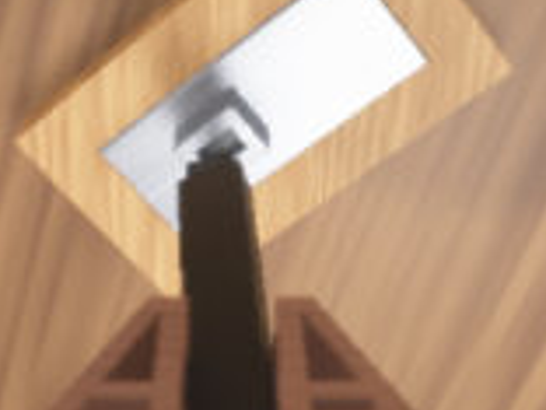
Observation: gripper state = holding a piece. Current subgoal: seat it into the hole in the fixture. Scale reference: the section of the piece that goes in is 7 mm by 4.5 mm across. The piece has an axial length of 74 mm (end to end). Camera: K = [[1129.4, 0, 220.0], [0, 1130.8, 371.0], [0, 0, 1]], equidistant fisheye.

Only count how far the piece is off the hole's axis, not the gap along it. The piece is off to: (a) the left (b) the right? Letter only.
a
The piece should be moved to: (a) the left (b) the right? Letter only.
b
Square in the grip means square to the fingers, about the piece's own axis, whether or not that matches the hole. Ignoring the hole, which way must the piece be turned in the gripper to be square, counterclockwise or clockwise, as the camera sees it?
It must be turned clockwise in the gripper.
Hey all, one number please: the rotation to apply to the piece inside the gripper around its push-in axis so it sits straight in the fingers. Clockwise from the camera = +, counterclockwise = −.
20°
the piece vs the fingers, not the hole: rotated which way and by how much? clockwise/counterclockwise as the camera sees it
counterclockwise, 20°
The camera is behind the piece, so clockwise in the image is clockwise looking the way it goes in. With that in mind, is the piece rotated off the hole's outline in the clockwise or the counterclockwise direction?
It's rotated off in the clockwise direction.
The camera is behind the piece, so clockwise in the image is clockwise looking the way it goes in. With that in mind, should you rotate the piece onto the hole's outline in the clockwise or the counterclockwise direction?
Rotate it in the counterclockwise direction.
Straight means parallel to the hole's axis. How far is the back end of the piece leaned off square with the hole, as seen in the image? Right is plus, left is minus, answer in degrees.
3°
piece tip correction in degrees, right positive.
3
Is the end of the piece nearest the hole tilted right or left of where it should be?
left
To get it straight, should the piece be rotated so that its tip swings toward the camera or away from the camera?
Toward the camera
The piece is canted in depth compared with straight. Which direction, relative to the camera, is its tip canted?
Away from the camera
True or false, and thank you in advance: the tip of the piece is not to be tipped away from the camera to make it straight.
True
